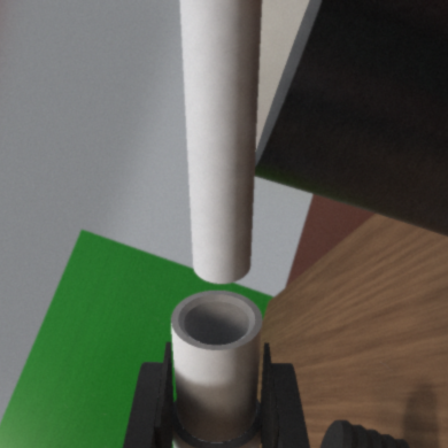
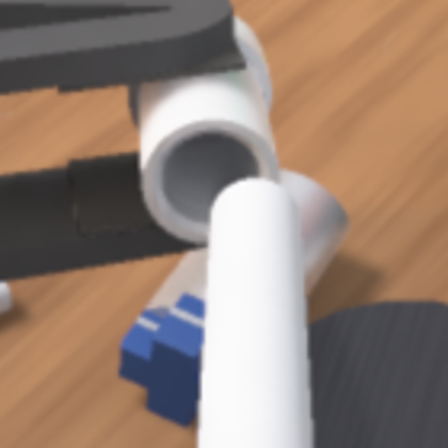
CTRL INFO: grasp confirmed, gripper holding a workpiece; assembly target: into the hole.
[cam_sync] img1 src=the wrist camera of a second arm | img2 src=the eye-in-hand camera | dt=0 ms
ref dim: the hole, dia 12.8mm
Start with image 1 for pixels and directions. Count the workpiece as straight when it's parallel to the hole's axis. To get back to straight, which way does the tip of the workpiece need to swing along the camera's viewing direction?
Toward the camera

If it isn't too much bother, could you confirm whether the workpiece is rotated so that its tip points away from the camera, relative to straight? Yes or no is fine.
Yes

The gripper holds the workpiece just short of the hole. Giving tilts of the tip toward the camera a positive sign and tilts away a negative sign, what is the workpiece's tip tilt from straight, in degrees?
-5°

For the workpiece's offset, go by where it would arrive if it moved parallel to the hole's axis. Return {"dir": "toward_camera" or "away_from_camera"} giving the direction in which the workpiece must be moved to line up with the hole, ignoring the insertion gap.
{"dir": "toward_camera"}

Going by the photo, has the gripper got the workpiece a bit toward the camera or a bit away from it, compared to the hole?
A bit away from the camera, 5 mm.

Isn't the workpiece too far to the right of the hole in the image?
Yes

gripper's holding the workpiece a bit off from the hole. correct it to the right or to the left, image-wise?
to the left

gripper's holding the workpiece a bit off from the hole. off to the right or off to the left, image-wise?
to the right
